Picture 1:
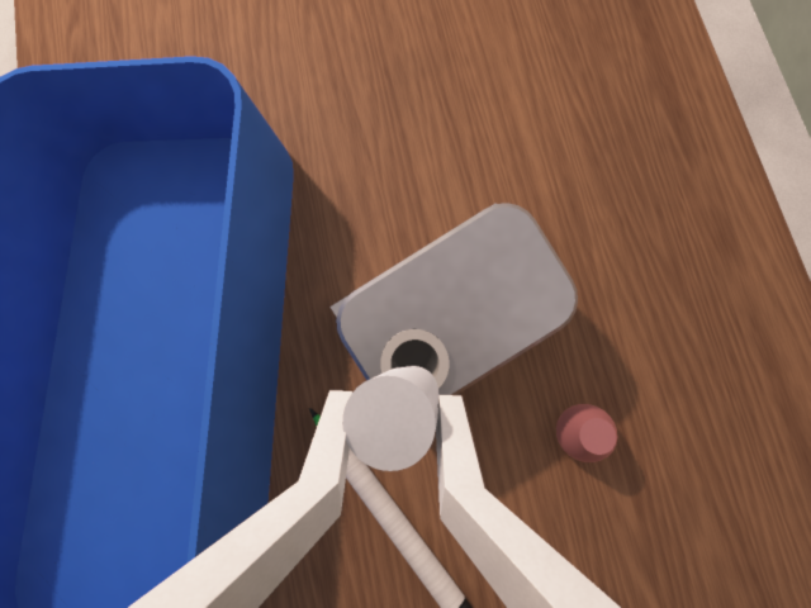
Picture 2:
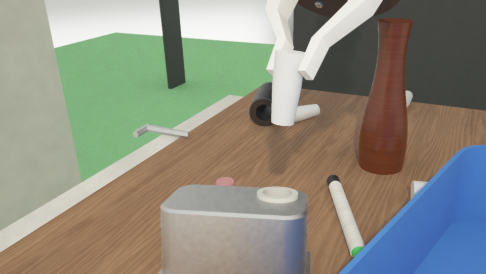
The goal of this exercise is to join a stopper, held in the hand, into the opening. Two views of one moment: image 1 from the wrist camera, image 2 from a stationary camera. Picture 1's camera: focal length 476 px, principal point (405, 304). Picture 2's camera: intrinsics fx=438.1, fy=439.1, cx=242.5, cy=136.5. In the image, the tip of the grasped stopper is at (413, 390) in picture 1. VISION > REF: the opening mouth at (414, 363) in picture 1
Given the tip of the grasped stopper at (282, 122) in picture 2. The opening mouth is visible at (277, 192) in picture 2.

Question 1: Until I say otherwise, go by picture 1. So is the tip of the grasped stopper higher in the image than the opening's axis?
No
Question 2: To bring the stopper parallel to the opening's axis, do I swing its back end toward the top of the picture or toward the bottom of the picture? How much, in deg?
Down, 3°
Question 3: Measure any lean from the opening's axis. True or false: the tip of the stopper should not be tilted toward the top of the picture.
False
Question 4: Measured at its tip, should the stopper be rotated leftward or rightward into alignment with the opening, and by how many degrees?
Leftward, 8°
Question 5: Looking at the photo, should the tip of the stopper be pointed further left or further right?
It should be pointed further left.
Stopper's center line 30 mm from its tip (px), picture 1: (395, 413)
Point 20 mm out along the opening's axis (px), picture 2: (278, 157)
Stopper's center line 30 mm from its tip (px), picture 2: (288, 67)
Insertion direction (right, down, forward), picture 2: [0.00, 0.98, 0.18]
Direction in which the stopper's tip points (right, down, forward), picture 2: [-0.08, 0.95, 0.30]
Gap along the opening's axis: 3.94 cm
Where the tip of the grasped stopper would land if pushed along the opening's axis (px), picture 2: (281, 192)
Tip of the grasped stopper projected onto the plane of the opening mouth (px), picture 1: (410, 368)
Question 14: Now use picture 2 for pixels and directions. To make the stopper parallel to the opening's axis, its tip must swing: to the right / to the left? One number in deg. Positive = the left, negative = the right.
-5
